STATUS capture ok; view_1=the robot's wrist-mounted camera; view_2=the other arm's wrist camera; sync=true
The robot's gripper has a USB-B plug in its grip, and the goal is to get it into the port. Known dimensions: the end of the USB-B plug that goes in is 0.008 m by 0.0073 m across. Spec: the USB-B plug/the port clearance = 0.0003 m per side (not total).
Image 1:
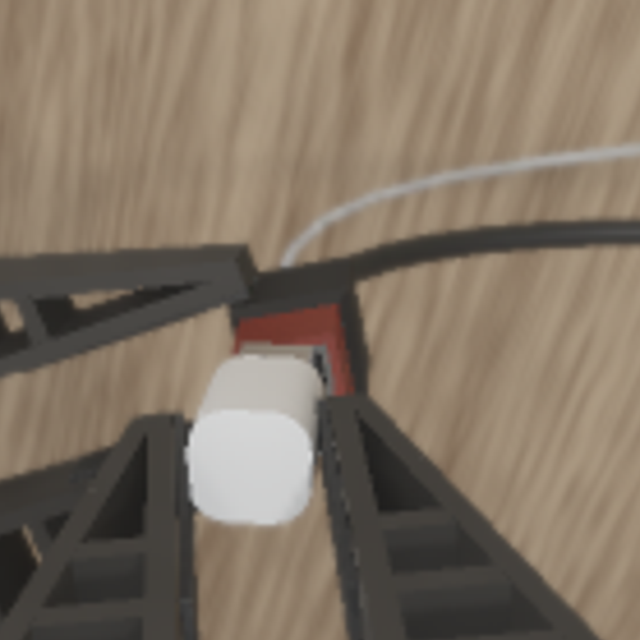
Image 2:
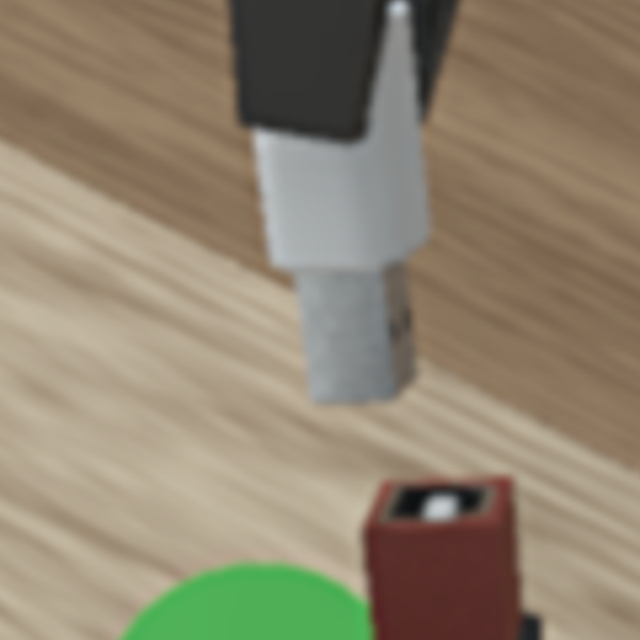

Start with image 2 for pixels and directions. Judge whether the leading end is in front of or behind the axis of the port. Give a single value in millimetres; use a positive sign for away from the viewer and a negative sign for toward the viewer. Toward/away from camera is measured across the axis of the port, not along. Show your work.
Image 2: leading end at [367, 390], port at [438, 501]
Image 1: leading end at [277, 374], port at [291, 388]
Let g be the gap along the axis, d the offset away from image 2's camera, and s the offset to the right in image 2
s ≈ -5.2 mm
In image 2 it looks 10.0 mm out along the axis: 0.94 g + 0.33 d = 10.0
In image 1 it looks -1.9 mm across the axis (right is positive): 0.86 d + 0.51 s = -1.9
Solving: g = 10.3 mm, d = 0.9 mm
Final answer: 0.9
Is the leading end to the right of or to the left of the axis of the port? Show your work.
Leading end at [367, 390], port at [438, 501]
Gap along the axis ≈ 10.4 mm
Pushed straight in, it lands at [379, 504]
Its miss has a component of 59.3 px to the left
Scale that way ≈ 11.42 px/mm
Offset = 59.3 / 11.42 = 5.2 mm
Final answer: left
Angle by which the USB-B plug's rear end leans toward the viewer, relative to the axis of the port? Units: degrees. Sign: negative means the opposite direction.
1
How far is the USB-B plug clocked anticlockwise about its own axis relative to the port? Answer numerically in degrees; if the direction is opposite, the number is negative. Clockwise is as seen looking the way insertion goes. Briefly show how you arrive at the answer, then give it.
Across its leading end, its midline runs from [328, 390] to [407, 391]
Matched to the port, that would run from [326, 392] to [409, 388]
So it's rolled about 12° clockwise
Final answer: -12
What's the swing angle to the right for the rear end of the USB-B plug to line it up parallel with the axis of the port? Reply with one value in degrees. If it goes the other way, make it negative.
1
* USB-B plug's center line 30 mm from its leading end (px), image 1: [250, 463]
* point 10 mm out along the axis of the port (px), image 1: [287, 415]
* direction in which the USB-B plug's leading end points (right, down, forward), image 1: [0.13, -0.31, 0.94]
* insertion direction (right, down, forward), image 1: [0.11, -0.32, 0.94]
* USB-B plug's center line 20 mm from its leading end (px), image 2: [340, 157]
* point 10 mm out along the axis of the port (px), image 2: [428, 391]
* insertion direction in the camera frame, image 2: [0.09, 0.91, 0.40]
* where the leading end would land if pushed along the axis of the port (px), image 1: [282, 347]
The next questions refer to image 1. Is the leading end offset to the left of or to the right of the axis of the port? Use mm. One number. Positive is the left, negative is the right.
2.0
